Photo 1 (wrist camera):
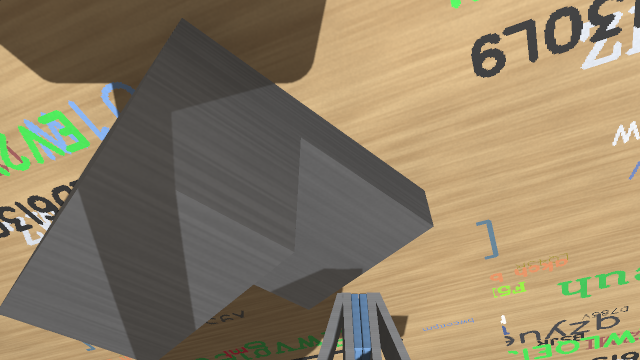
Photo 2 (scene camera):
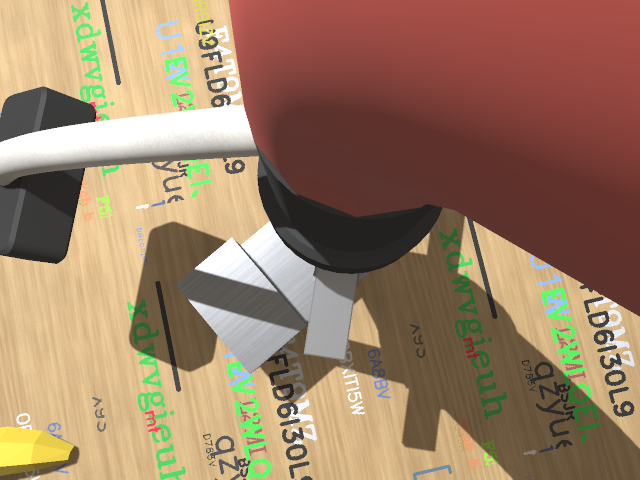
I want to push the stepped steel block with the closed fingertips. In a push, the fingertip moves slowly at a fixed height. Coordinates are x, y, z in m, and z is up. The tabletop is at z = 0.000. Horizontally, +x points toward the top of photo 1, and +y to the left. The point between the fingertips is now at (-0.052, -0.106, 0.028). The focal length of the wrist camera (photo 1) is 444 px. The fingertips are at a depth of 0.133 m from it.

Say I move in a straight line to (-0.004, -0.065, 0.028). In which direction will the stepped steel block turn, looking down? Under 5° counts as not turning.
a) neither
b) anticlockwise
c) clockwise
b

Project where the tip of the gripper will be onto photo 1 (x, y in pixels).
(190, 190)

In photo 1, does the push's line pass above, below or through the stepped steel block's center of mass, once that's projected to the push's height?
Above it
